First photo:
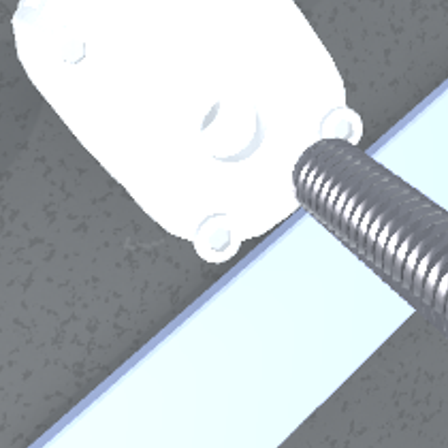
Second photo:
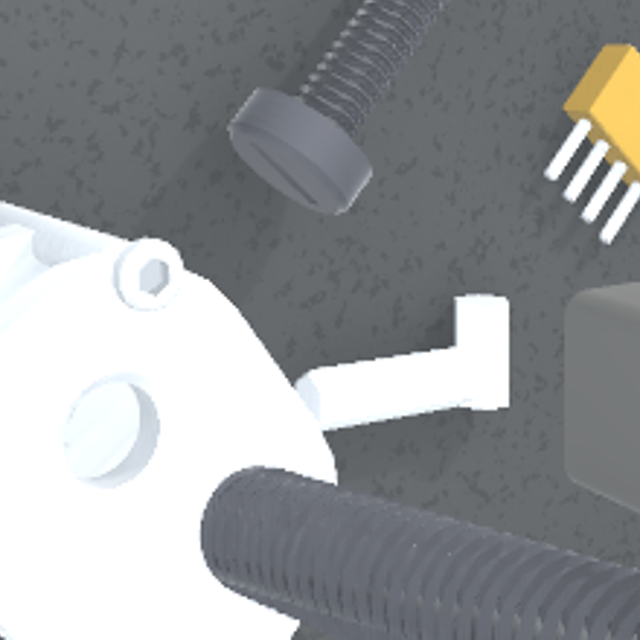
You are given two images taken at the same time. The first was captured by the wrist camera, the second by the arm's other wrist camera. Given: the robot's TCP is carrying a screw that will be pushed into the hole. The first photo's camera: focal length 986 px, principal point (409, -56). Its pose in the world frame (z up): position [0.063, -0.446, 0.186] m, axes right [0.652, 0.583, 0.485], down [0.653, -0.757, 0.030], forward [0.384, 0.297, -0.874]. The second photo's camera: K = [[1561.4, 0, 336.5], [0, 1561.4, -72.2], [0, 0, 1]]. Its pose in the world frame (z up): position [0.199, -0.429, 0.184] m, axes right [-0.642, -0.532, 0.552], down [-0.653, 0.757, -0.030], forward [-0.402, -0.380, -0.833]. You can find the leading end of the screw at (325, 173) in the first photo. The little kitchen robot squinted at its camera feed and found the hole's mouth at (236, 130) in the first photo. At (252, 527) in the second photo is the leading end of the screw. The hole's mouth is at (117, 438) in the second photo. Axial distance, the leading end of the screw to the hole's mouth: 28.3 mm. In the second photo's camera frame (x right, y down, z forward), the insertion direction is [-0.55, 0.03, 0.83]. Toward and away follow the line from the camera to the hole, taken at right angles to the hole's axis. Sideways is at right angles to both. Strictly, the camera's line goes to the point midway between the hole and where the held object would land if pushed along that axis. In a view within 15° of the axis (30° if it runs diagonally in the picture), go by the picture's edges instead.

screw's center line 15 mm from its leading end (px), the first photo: (384, 221)
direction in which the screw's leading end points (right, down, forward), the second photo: [-0.51, 0.16, 0.85]

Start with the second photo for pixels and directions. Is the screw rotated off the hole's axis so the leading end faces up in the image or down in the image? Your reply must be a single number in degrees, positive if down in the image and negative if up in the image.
5

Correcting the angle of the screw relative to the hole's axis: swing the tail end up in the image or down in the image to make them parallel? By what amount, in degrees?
5° down

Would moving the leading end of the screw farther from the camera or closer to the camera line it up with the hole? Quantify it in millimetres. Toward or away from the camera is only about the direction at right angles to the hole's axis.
1.4 mm farther

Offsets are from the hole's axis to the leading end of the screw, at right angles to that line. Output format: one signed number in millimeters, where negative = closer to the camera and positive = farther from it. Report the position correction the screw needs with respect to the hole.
1.4
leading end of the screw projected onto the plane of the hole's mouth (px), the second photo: (101, 441)
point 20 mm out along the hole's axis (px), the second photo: (219, 495)
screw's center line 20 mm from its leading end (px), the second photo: (384, 575)
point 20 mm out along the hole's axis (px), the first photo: (287, 160)

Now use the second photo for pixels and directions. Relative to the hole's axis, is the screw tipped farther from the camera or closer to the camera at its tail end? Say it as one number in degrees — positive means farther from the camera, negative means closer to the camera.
-6

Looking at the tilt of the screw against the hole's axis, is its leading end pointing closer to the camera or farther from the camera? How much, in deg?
6° farther
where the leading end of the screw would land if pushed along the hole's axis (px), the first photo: (247, 129)
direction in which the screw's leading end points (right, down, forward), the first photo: [-0.52, -0.16, 0.84]

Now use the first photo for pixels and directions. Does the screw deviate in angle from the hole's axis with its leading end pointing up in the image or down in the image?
up

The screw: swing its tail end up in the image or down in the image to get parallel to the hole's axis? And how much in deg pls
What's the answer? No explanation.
5° up

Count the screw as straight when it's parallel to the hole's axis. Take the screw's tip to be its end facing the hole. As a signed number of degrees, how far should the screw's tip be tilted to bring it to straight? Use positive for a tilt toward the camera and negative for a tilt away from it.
-6°
